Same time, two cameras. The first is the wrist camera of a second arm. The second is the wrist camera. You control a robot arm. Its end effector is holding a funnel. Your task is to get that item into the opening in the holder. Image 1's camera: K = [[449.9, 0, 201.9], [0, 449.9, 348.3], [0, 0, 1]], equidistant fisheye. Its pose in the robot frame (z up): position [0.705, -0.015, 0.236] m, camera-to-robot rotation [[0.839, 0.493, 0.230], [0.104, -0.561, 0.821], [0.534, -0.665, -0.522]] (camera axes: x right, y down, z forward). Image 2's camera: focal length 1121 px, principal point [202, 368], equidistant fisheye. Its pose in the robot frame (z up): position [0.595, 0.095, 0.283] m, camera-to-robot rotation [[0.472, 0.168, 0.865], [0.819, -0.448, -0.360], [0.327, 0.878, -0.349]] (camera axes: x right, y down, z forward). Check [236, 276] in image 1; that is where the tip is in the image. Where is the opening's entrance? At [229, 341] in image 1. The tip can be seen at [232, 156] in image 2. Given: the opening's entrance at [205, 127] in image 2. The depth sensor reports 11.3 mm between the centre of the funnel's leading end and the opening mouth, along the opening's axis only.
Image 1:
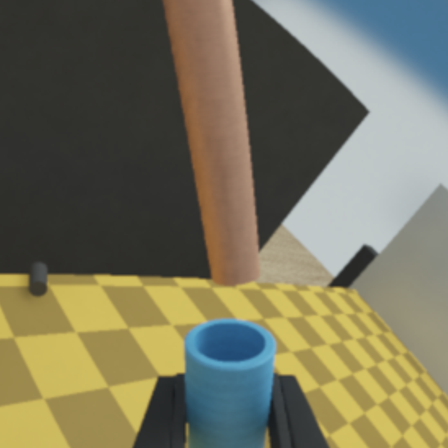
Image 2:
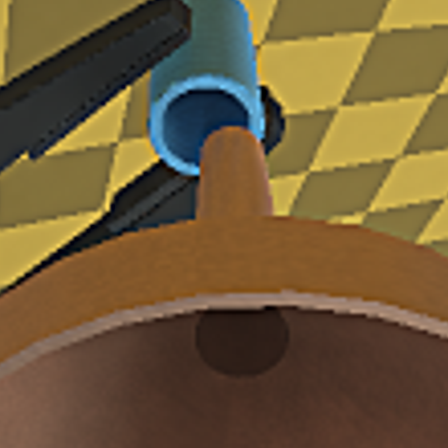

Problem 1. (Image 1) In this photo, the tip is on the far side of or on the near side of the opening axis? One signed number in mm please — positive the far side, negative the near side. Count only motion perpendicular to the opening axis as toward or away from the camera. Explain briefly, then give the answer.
Image 1: tip at [236, 276], opening at [229, 341]
Image 2: tip at [232, 156], opening at [205, 127]
Let g be the gap along the axis, d the offset away from image 1's camera, and s the offset to the right in image 1
s ≈ 0.8 mm
In image 1 it looks 11.5 mm out along the axis: 0.84 g + 0.55 d = 11.5
In image 2 it looks 3.5 mm across the axis (right is positive): 0.82 d + 0.57 s = 3.5
Solving: g = 11.3 mm, d = 3.7 mm
Final answer: 3.7

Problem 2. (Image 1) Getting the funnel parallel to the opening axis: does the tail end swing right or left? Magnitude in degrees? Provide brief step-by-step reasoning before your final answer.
Tip at [236, 276]
30 mm back along its center line: [213, 105]
If it were straight, that would be at [240, 104]
The difference has a component of 26.7 px left
At about 6.39 px/mm, that's 26.7 / 6.39 = 4.2 mm
Its tail end leans asin(4.2 / 30) = 8° that way, so its tip points right
Final answer: Right, 8°

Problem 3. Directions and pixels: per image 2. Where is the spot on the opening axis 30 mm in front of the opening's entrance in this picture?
[210, 242]

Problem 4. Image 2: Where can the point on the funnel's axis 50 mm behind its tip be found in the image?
[241, 338]

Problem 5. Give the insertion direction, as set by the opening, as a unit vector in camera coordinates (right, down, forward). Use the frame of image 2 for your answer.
[-0.02, -0.65, 0.76]

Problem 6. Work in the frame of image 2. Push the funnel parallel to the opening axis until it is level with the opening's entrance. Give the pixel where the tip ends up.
[229, 117]

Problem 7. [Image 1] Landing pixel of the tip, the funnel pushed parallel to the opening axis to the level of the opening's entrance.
[234, 330]

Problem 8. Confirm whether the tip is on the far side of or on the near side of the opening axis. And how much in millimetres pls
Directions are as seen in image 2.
Near side, 1.4 mm

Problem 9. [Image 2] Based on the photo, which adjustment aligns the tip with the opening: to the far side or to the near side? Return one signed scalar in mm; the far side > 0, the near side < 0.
1.4
